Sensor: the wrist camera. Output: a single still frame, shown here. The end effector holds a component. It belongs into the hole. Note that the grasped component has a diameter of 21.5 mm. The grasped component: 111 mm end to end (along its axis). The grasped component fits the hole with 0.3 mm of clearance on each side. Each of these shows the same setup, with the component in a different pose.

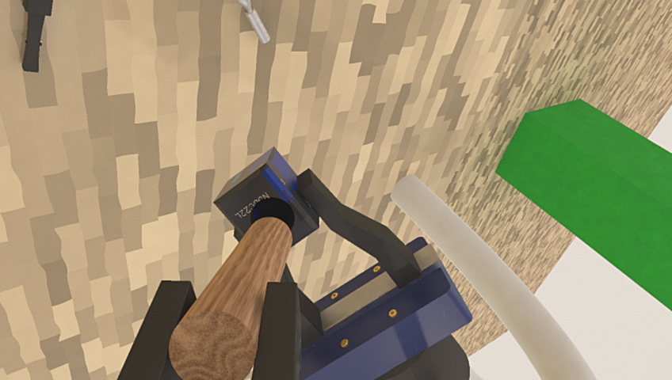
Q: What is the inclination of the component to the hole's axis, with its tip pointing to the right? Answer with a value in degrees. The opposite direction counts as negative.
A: +3
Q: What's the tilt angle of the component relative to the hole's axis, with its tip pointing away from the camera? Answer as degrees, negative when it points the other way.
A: +8

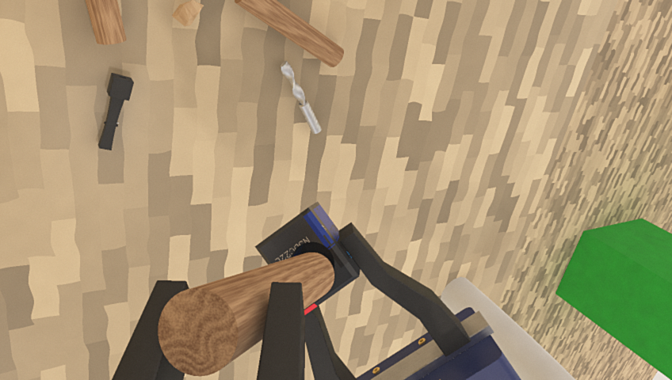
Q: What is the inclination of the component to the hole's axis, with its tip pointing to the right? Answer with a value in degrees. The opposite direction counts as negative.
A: +7
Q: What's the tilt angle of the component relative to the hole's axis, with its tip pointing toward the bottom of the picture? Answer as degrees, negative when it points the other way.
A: +6

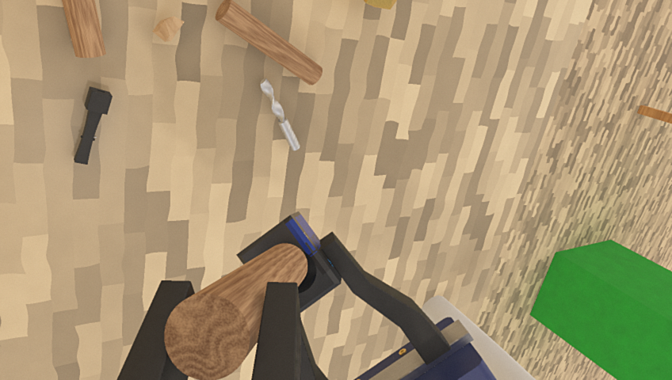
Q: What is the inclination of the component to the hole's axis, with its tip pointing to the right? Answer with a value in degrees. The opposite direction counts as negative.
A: +2
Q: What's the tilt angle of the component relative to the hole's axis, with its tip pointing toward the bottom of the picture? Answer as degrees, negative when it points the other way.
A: 0

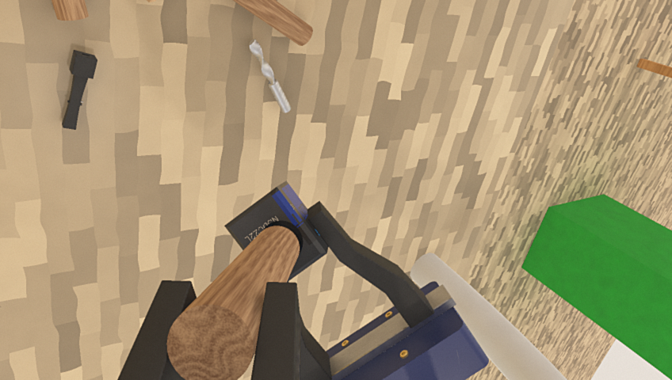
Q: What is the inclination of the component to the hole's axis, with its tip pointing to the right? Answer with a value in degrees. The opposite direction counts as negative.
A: 0
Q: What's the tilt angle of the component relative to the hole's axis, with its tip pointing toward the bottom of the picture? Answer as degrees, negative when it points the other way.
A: 0

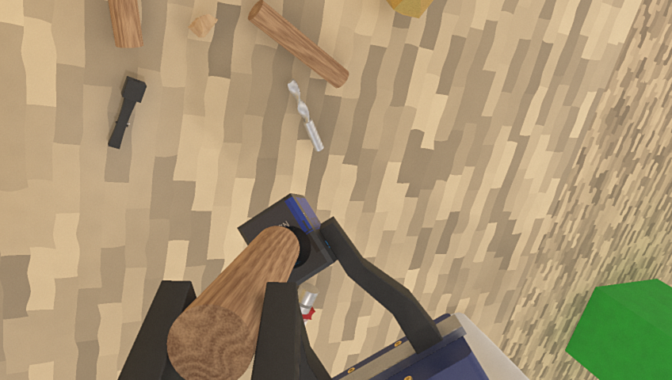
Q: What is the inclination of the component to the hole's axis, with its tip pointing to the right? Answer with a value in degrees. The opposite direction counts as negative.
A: -5
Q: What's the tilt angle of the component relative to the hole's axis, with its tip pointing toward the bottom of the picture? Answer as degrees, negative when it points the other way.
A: -8
